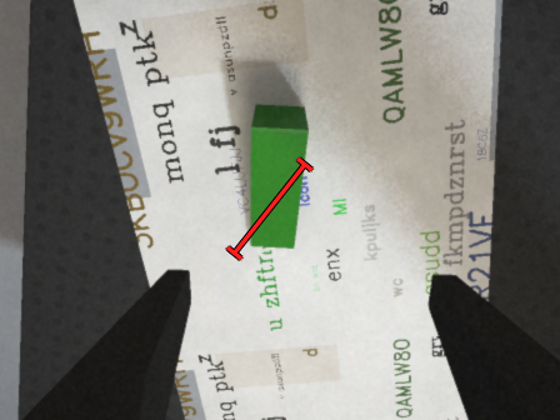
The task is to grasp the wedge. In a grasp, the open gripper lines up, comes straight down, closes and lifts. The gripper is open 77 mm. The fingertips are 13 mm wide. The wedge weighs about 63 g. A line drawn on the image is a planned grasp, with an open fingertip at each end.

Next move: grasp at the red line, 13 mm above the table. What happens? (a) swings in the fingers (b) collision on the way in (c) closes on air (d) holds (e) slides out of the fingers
b
